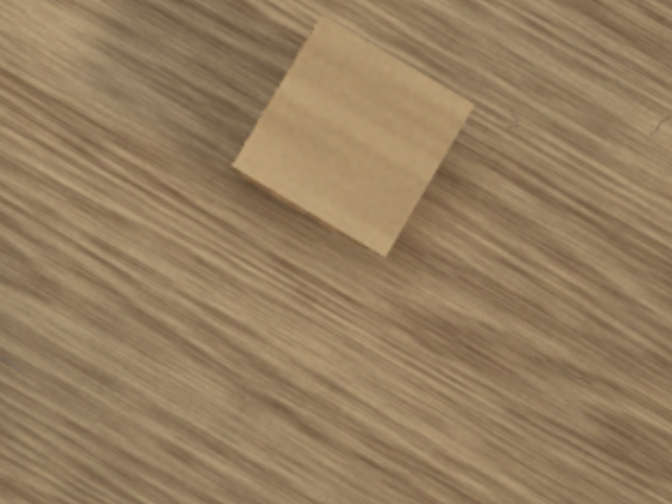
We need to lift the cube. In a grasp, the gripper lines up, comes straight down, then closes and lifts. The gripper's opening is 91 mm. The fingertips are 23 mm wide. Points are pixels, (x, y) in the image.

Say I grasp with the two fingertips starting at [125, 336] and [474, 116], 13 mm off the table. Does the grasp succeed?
Yes.
